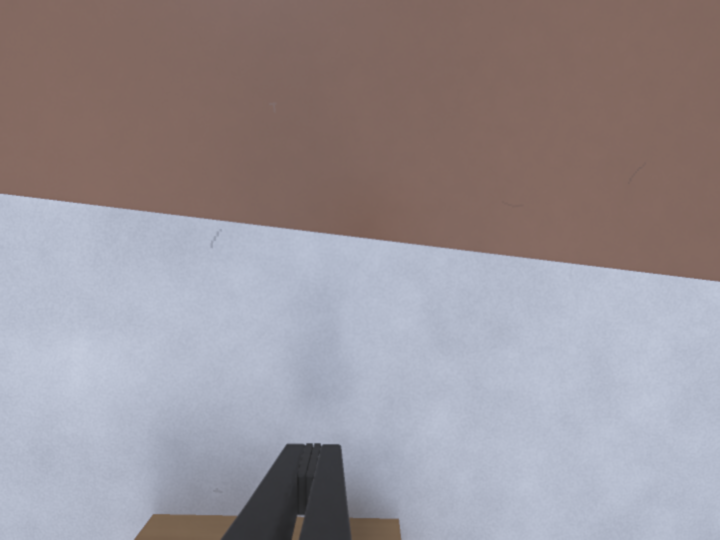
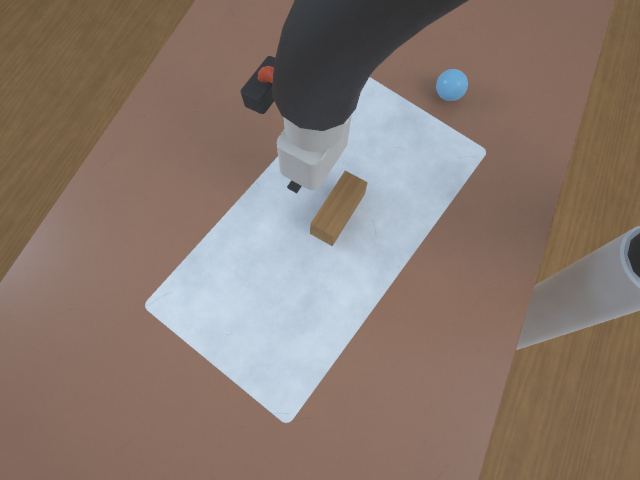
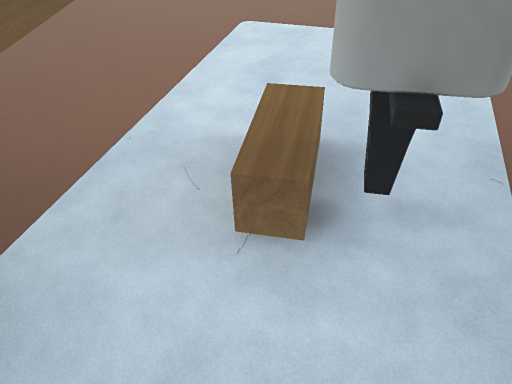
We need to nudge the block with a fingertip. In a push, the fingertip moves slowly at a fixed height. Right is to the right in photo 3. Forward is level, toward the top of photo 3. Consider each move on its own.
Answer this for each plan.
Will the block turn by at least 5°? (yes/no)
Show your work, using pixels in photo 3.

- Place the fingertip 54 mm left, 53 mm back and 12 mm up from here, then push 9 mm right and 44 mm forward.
Center of mass: [283, 153]
Path: [250, 262] to [272, 177]
The line of the push goes through the center of mass.
That leaves almost no lever to turn it.
Answer: no

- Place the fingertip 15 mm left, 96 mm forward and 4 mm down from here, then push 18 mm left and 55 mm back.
Center of mass: [283, 153]
Path: [316, 91] to [292, 141]
The line of the push goes through the center of mass.
That leaves almost no lever to turn it.
Answer: no

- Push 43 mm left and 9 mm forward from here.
Center of mass: [283, 153]
Path: [376, 184] to [276, 173]
Looking along the push, its line passes 14 mm left of the center of mass.
Pushing on the left turns it clockwise.
Answer: yes

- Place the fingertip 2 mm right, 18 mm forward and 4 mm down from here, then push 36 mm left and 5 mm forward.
Center of mass: [283, 153]
Path: [370, 166] to [293, 162]
The line of the push goes through the center of mass.
That leaves almost no lever to turn it.
Answer: no

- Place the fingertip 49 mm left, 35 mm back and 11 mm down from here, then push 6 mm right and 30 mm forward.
Center of mass: [283, 153]
Path: [265, 263] to [278, 210]
Looking along the push, its line passes 2 mm right of the center of mass.
That leaves almost no lever to turn it.
Answer: no
